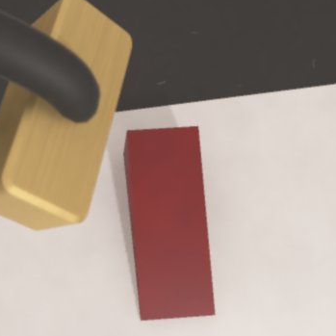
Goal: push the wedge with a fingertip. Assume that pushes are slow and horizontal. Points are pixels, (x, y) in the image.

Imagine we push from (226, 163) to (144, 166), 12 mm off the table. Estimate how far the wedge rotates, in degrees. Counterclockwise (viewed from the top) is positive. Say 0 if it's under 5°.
31
